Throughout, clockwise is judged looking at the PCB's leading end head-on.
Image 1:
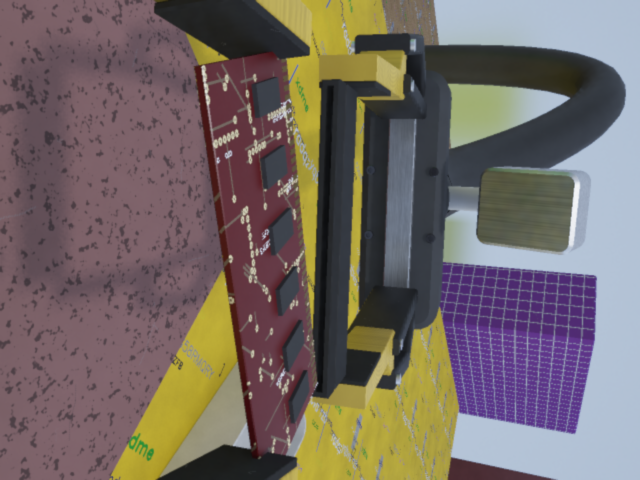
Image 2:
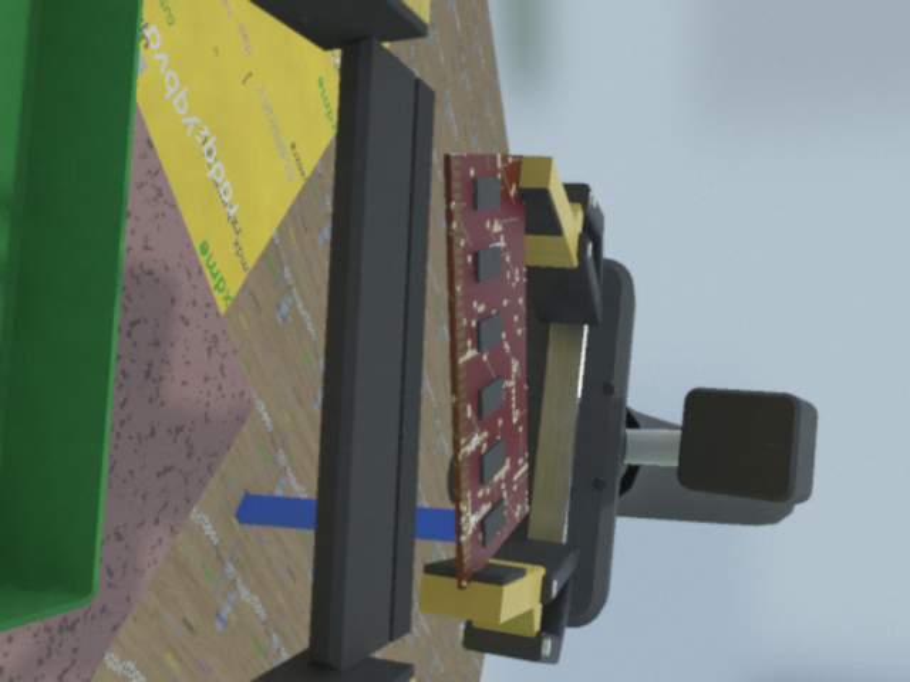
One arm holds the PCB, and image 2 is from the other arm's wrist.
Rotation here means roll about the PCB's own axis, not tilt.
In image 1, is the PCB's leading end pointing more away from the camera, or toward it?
away

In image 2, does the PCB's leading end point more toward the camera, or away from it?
toward
